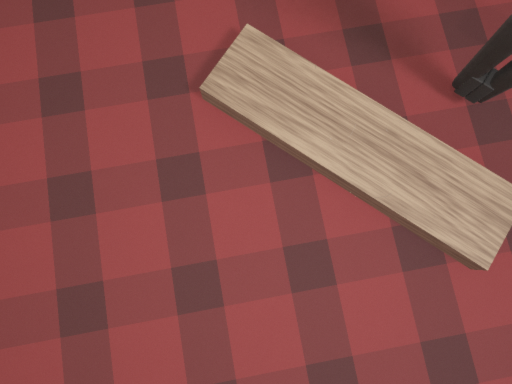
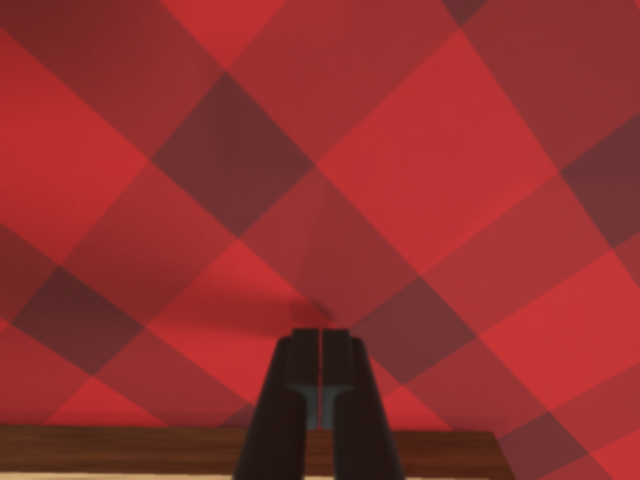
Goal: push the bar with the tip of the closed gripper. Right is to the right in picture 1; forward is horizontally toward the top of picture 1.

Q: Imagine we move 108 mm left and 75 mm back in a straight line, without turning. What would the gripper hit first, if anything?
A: The bar
